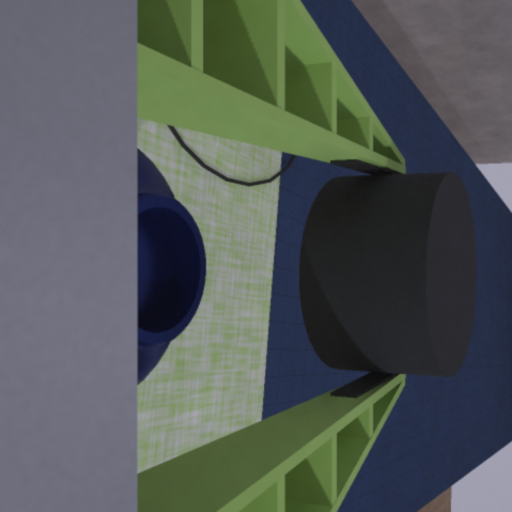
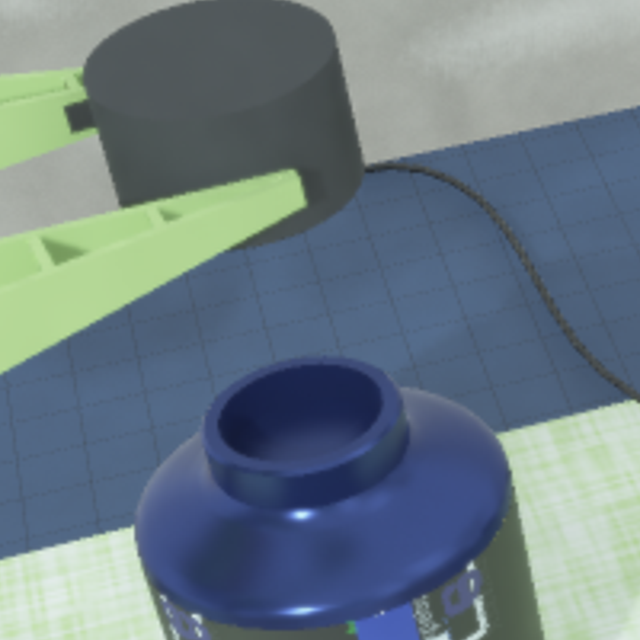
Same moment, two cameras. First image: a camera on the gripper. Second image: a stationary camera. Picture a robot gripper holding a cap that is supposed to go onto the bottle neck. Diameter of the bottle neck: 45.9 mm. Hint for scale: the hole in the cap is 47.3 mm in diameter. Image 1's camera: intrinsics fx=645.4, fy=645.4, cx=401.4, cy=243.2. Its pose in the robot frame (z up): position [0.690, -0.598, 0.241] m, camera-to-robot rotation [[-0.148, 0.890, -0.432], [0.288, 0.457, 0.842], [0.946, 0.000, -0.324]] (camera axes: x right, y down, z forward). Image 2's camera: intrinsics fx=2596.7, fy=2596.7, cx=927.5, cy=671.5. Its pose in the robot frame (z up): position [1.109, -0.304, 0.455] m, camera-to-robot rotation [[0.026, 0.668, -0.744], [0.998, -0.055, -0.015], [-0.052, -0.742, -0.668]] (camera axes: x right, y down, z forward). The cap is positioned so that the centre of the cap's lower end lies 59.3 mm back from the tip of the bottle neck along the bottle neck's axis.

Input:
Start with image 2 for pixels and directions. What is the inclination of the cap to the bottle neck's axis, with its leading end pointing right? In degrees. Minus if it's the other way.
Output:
0
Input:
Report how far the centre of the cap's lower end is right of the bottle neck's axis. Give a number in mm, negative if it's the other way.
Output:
0.5
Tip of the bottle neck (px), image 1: (161, 269)
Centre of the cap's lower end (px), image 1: (343, 272)
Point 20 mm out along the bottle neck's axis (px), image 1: (218, 270)
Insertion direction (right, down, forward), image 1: [-0.95, 0.00, 0.32]
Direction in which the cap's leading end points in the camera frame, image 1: [-0.95, 0.00, 0.32]
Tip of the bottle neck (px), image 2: (300, 411)
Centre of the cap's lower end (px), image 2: (243, 186)
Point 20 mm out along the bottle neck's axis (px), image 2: (281, 339)
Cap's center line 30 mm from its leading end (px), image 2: (210, 59)
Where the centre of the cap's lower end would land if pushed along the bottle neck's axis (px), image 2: (302, 411)
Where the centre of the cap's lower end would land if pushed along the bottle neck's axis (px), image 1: (162, 269)
